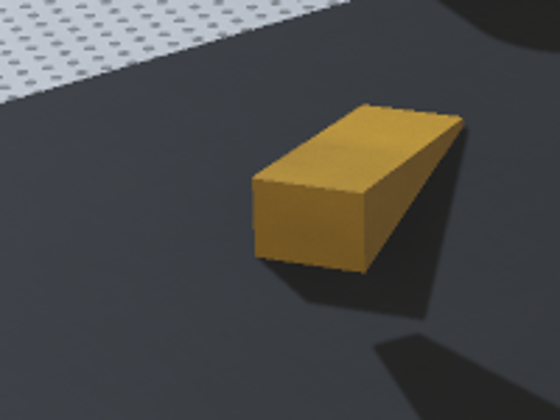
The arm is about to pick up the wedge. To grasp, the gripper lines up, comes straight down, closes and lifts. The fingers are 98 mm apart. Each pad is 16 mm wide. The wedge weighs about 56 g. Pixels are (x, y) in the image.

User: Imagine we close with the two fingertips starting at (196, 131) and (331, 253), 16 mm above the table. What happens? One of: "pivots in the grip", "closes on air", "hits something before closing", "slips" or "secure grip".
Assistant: slips
